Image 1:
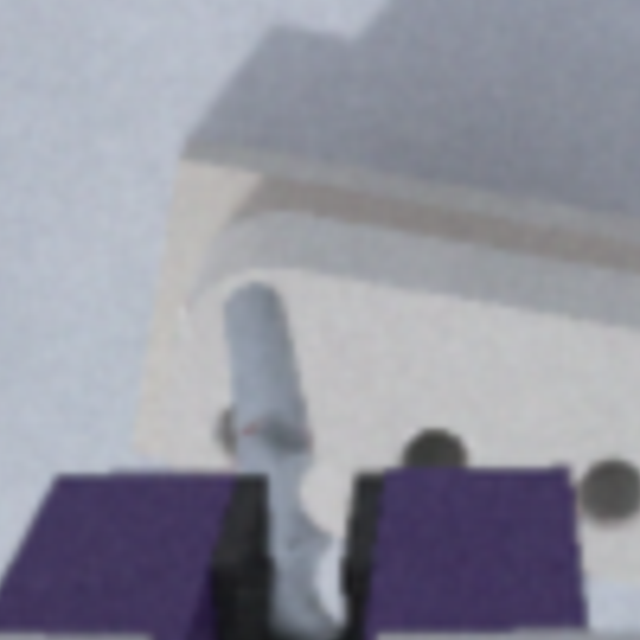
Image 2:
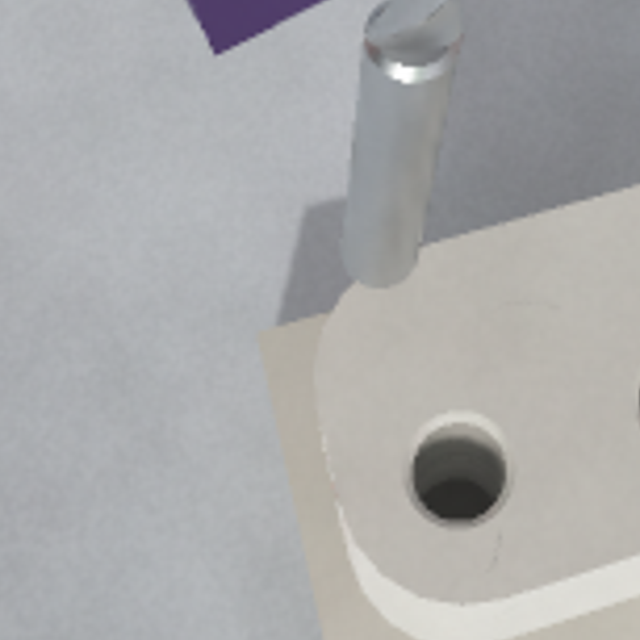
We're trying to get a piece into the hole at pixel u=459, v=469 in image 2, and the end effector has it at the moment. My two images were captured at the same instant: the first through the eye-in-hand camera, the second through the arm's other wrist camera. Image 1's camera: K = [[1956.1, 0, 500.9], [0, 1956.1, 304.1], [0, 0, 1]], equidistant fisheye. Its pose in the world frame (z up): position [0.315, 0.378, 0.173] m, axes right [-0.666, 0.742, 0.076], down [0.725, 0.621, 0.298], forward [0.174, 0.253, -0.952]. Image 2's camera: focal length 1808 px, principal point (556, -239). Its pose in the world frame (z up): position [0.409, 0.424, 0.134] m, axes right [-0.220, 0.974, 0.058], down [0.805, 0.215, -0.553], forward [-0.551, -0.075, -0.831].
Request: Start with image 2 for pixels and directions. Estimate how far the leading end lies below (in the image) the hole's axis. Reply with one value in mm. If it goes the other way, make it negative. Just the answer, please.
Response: -14.3
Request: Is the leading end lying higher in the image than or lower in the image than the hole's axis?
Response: higher
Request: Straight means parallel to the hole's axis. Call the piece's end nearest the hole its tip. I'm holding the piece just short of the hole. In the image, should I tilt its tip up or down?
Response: Up
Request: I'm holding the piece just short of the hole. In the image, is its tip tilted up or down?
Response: Down
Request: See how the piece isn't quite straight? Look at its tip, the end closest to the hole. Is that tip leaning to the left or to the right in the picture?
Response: Left
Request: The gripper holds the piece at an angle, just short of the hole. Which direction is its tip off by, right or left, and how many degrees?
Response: Left, 4 degrees
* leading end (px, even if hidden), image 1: (254, 311)
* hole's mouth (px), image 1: (254, 433)
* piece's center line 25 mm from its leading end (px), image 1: (268, 399)
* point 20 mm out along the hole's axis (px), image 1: (245, 510)
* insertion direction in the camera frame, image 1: [-0.08, -0.30, 0.95]
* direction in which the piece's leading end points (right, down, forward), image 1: [-0.16, -0.29, 0.94]
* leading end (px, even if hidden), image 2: (379, 253)
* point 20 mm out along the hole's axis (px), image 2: (463, 403)
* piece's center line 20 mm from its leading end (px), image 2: (395, 147)
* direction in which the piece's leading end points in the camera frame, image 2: [-0.13, 0.59, 0.80]
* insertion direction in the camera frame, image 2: [-0.06, 0.55, 0.83]
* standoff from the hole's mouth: 8.4 mm
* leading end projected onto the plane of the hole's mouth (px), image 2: (382, 286)
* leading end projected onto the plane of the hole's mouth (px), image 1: (258, 286)
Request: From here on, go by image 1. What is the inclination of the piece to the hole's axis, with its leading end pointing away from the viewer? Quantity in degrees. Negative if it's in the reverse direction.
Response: +1
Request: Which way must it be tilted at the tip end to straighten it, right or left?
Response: right
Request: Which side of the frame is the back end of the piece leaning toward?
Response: Right
